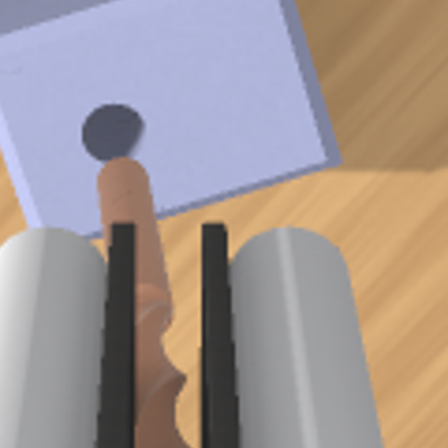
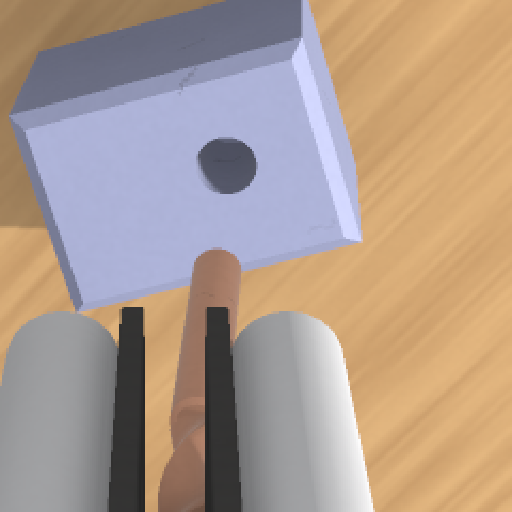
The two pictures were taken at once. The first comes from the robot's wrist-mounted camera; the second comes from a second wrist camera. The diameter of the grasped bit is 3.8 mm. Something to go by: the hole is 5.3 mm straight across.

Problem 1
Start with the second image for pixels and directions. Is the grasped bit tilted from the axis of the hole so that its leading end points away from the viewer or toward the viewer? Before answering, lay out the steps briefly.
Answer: Leading end at (217, 268)
30 mm back along its center line: (191, 476)
If it were straight, that would be at (196, 459)
The difference has a component of 17.9 px away from the viewer
At about 13.96 px/mm, that's 17.9 / 13.96 = 1.3 mm
Its tail end leans asin(1.3 / 30) = 2° that way, so its leading end points toward the viewer
So: Toward
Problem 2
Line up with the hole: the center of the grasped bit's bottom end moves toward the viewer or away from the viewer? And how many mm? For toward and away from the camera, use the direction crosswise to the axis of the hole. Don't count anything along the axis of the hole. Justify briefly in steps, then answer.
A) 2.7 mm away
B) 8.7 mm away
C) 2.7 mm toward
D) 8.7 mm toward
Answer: The second image: leading end at (217, 268), hole at (226, 165)
The first image: leading end at (122, 180), hole at (113, 133)
Let g be the gap along the axis, d the offset away from the second image's camera, and s the offset to the right in the second image
s ≈ 0.3 mm
In the second image it looks 8.1 mm out along the axis: 0.35 g + 0.94 d = 8.1
In the first image it looks 3.4 mm out along the axis: 0.37 g - 0.91 d - 0.18 s = 3.4
Solving: g = 15.9 mm, d = 2.7 mm
So: C
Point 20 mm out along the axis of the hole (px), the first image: (125, 236)
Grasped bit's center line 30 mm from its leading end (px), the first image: (150, 360)
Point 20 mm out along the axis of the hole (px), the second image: (215, 257)
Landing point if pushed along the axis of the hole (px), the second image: (225, 194)
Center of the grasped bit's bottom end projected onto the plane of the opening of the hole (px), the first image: (113, 103)
